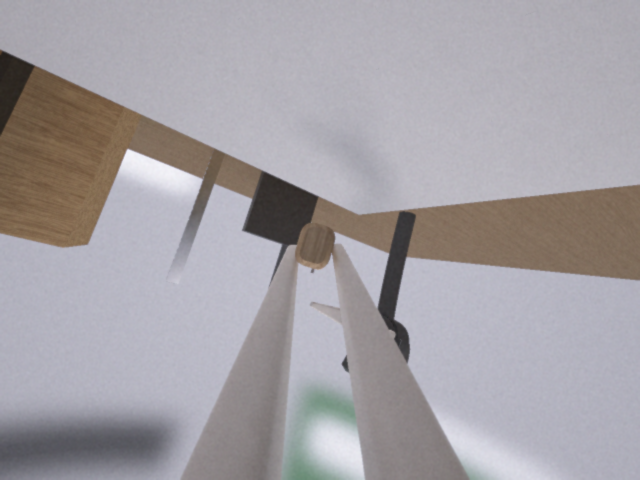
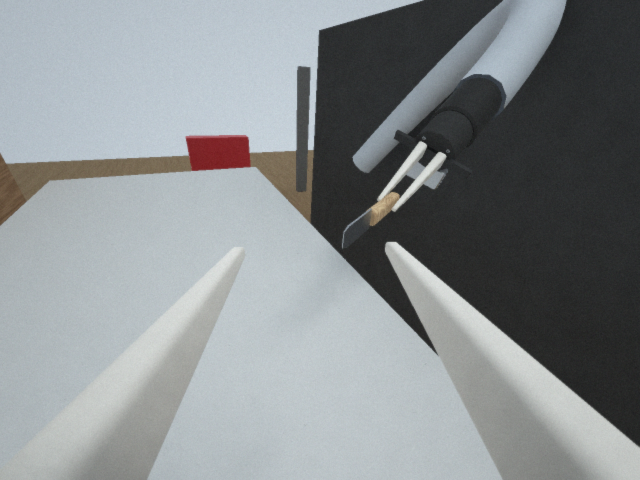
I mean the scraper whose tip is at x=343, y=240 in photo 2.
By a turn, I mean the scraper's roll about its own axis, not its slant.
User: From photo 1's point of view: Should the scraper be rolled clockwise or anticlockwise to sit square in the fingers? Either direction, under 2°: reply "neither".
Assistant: anticlockwise
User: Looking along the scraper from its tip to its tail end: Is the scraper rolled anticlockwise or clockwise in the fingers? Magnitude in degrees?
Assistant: anticlockwise, 18°
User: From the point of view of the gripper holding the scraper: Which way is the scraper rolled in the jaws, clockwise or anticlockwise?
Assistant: clockwise
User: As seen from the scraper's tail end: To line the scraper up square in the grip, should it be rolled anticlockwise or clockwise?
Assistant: anticlockwise
